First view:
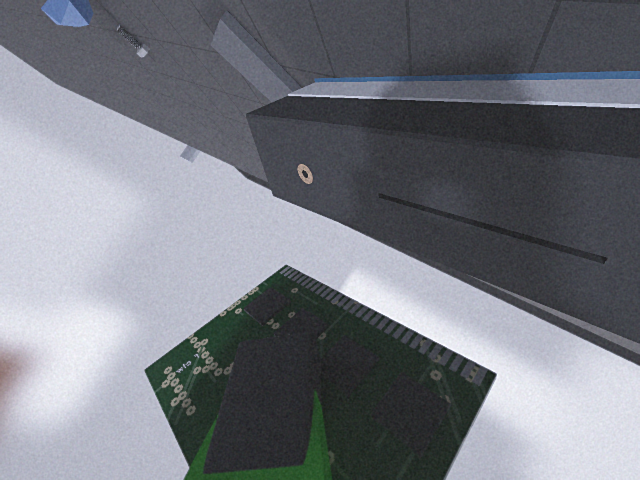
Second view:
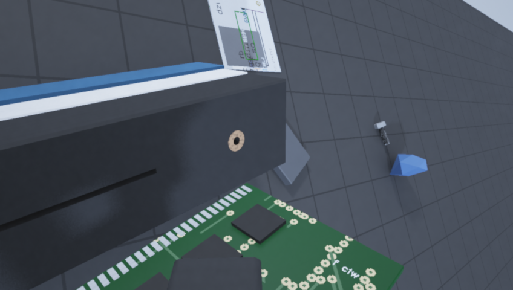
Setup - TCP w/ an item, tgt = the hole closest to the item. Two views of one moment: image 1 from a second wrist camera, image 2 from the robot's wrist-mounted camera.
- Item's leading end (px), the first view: x=361, y=304
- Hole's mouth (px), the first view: x=466, y=220
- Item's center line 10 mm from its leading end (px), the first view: x=334, y=332
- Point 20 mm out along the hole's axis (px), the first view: x=431, y=261
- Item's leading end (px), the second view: x=152, y=243
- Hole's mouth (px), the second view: x=64, y=204
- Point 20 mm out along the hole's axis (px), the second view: x=89, y=233
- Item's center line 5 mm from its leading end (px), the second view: x=164, y=254
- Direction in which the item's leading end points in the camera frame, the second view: [-0.71, -0.30, 0.63]
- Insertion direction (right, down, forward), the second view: [-0.71, -0.26, 0.65]
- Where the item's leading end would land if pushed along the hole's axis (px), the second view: x=88, y=187
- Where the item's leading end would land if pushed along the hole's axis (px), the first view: x=439, y=220
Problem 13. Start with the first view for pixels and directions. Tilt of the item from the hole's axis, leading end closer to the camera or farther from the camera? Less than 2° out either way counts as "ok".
Farther
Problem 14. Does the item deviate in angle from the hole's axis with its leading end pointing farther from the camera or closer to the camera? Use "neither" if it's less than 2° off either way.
Farther
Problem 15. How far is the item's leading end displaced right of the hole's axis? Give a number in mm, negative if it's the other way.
-5.6
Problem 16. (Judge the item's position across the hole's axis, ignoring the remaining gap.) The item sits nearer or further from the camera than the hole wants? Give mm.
Further, 5.8 mm.
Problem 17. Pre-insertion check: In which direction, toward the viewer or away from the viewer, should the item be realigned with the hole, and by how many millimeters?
Toward the viewer, 5.8 mm
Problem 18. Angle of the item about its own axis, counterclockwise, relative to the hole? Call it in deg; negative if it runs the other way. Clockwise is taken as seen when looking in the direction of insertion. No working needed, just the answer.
+6
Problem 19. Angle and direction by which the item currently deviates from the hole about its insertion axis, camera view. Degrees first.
6° counterclockwise
